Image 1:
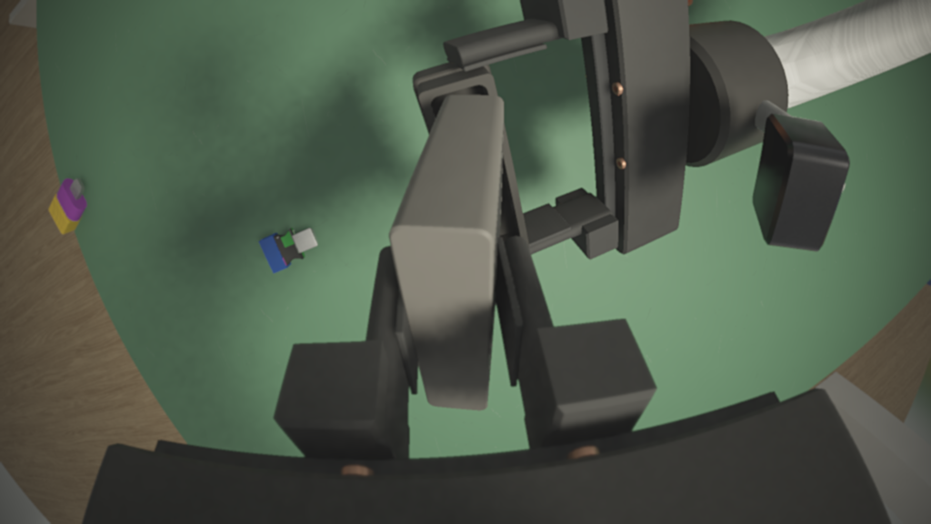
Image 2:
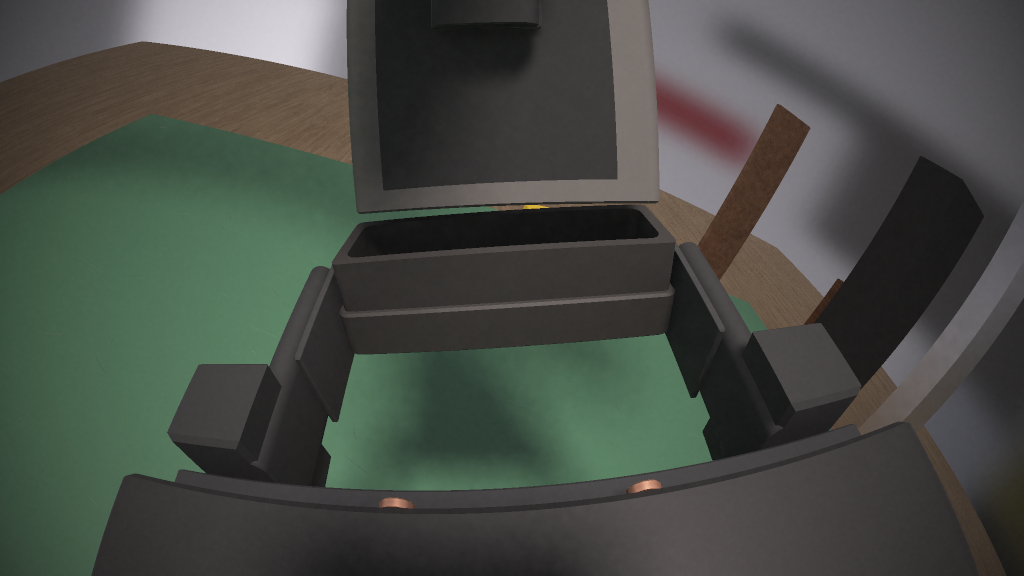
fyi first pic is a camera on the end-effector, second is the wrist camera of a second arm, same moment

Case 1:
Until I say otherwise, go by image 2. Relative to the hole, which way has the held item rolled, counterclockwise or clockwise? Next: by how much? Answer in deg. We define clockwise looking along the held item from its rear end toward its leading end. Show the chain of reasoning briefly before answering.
Across its leading end, its midline runs from (372,210) to (653,200)
Matched to the hole, that would run from (360,213) to (645,197)
So it's rolled about 13° clockwise
Answer: Clockwise, 13°

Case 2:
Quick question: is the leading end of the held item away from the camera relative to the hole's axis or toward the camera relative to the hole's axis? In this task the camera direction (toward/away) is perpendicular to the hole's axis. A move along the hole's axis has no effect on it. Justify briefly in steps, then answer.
Image 2: leading end at (503,202), hole at (502,228)
Image 1: leading end at (475,190), hole at (482,181)
Let g be the gap along the axis, d the offset away from image 2's camera, and s the offset to the right in image 2
s ≈ 0.6 mm
In image 2 it looks 6.1 mm out along the axis: 0.92 g + 0.39 d = 6.1
In image 1 it looks -3.3 mm across the axis (right is positive): -1.0 d + 0.08 s = -3.3
Solving: g = 5.2 mm, d = 3.3 mm
Answer: Away

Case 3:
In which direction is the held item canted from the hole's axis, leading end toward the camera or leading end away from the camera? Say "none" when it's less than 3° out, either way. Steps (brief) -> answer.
If it were straight, the held item would be seen about 70° from end-on
It's seen about 85° from end-on
Its rear end leans 85 - 70 = 15° away from the camera, so its leading end points toward the camera
Answer: Toward

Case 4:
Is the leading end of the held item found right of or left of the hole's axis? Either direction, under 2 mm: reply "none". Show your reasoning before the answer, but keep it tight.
Leading end at (503,202), hole at (502,228)
Gap along the axis ≈ 5.2 mm
Pushed straight in, it lands at (504,223)
Its miss has a component of 2.7 px right
Scale that way ≈ 4.32 px/mm
Offset = 2.7 / 4.32 = 0.6 mm
Answer: none

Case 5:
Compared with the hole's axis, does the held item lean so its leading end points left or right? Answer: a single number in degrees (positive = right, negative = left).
0
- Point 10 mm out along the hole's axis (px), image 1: (487,196)
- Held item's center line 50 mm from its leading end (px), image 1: (457,304)
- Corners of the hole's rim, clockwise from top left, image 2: (365,225), (637,207), (662,237), (344,258)
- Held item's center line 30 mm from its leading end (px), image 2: (496,74)
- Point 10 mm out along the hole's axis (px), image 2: (499,187)
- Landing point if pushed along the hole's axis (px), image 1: (472,183)

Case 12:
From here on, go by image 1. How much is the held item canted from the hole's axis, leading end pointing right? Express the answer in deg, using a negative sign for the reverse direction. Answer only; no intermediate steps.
15
